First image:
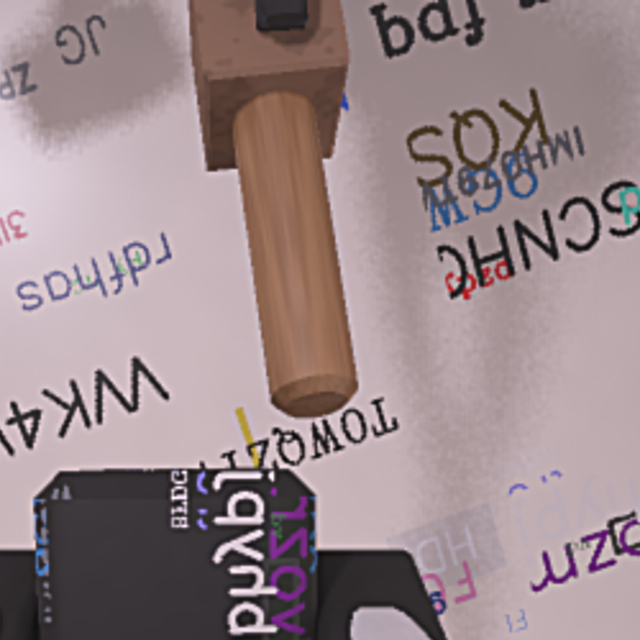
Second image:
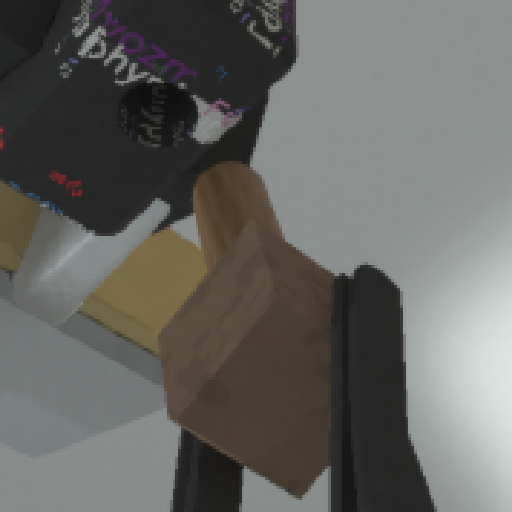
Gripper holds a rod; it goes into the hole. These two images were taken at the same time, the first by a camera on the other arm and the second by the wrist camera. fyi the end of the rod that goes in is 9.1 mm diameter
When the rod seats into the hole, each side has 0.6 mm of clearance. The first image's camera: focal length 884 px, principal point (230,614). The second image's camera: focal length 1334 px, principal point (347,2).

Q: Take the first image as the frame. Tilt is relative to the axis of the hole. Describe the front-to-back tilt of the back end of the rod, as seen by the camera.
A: Leaning away from the camera
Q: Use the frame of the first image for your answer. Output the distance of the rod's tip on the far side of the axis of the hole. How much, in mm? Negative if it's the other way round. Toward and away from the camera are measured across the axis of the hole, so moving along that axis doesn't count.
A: 0.6
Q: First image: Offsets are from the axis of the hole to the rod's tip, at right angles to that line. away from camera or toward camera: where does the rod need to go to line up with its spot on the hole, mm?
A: toward camera, 0.6 mm
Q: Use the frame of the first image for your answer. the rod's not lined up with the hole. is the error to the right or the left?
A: to the right
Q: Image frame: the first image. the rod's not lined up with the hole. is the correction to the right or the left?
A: to the left
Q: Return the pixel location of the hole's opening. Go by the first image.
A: (205,468)
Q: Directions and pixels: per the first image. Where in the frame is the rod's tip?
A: (316,405)
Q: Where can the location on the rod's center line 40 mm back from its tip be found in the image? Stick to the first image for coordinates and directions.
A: (264,62)
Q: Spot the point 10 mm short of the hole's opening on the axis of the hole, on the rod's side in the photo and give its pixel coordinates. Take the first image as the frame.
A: (204,368)
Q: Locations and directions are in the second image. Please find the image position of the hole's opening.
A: (157,115)
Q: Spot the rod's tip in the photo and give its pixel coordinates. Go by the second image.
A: (228,193)
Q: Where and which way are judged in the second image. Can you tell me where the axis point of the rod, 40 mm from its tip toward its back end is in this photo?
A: (273,349)
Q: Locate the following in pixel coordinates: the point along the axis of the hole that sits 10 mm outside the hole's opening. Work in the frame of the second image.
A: (152,167)
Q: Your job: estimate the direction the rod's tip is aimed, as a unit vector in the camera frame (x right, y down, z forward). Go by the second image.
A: [-0.19, -0.23, 0.95]
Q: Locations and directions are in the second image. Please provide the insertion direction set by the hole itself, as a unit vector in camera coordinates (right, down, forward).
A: [-0.05, -0.54, 0.84]
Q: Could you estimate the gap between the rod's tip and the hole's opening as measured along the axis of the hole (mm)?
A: 6.2 mm
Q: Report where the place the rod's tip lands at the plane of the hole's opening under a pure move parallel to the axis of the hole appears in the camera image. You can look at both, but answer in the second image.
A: (229,160)
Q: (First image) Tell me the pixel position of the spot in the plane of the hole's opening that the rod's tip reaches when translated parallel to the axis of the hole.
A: (315,467)
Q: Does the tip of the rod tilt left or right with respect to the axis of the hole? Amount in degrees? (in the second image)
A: left, 6 degrees
